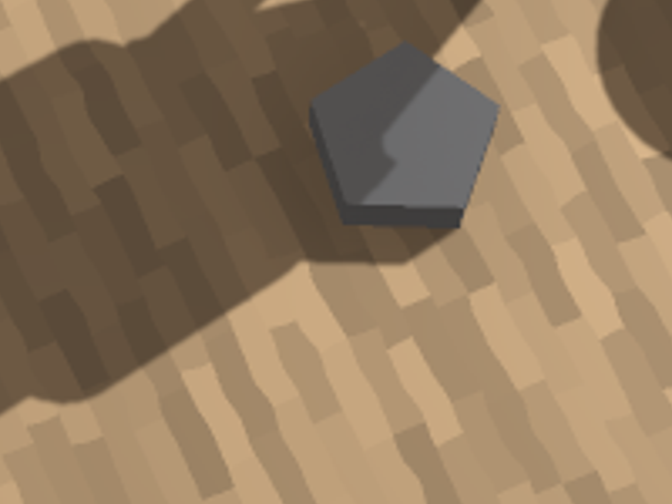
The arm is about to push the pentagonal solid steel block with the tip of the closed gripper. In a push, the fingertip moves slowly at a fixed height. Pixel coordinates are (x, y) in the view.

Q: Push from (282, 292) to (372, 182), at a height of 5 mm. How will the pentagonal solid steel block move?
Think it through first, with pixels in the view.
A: In the view, it goes mostly up.
The center of mass is at (403, 142). Projected to the push's height, it's at (402, 146).
The push's line passes through the center of mass.
Pushing up, through the center of mass, slides it with almost no turn.
Answer: It slides along with almost no turn.
